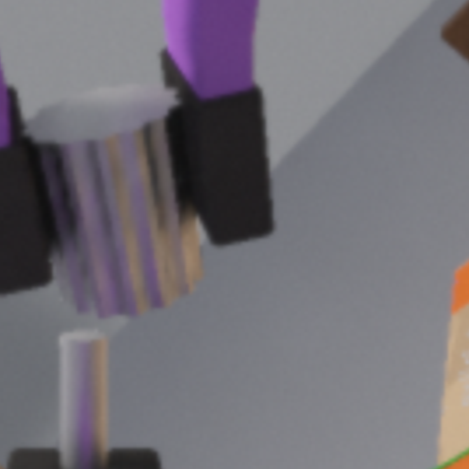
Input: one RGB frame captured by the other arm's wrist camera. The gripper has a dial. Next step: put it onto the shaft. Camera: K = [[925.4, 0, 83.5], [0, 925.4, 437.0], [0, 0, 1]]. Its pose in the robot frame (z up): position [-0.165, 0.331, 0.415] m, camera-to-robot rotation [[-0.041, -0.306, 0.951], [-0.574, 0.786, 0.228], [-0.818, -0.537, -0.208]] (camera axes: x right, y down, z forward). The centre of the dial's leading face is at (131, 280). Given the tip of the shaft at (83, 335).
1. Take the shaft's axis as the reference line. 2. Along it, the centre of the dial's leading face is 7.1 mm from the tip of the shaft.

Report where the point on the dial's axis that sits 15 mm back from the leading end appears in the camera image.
(111, 175)
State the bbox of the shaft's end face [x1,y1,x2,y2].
[60, 331, 107, 340]
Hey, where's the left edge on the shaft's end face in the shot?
(60, 335)
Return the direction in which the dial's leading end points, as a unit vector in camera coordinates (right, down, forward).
[0.20, 0.79, 0.58]
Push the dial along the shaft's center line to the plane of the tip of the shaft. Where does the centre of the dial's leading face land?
(130, 332)
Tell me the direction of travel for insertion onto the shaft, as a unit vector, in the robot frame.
[0.00, 0.82, -0.57]
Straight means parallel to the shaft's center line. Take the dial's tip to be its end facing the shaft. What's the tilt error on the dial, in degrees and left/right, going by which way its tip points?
11° right
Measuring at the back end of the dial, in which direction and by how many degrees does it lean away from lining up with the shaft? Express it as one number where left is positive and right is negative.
+11°
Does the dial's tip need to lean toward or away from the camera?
It needs to lean toward the camera.
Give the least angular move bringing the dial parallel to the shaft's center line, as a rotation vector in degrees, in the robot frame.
[12, 10, 15]
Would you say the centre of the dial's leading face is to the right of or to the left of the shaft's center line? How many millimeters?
6 mm right
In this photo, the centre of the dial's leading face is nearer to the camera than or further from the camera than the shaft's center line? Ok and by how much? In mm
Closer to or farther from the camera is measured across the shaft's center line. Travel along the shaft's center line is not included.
Hard to tell from this view: somewhere between 5 mm nearer and 5 mm further. I'd look again from closer, or from another side.
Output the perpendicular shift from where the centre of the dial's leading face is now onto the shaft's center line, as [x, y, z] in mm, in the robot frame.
[-1.8, 3.8, 5.4]
